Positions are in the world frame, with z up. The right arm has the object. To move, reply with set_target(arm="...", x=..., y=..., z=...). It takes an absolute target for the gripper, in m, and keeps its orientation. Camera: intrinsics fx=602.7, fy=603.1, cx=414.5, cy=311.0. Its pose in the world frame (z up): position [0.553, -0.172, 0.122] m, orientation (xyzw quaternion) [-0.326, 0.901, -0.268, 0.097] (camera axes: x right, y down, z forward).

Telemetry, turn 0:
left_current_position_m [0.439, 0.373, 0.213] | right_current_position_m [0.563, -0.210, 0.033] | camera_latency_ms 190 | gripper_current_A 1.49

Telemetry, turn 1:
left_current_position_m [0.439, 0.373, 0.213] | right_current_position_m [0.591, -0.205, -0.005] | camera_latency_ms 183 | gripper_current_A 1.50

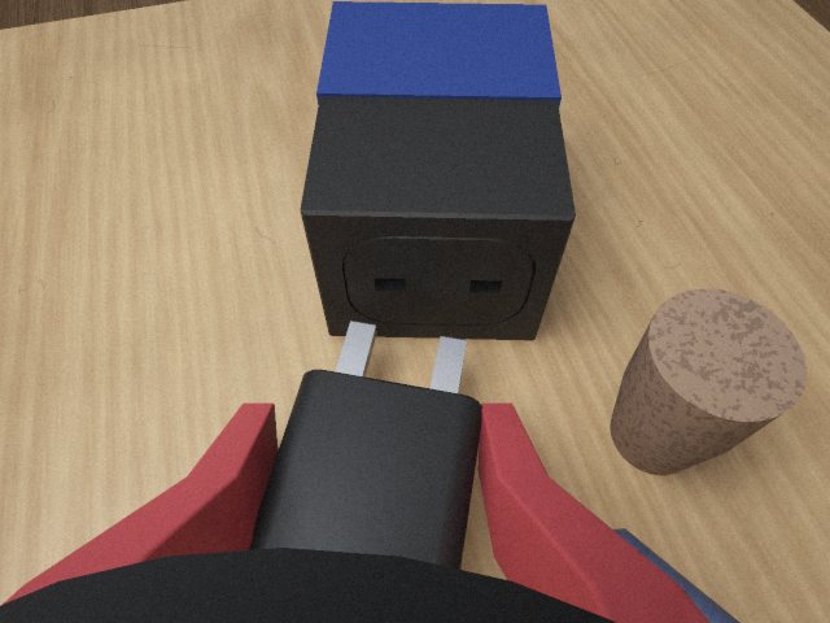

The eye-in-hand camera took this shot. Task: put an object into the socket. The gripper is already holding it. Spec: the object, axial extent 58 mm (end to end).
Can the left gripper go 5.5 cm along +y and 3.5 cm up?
set_target(arm="left", x=0.439, y=0.428, z=0.248)
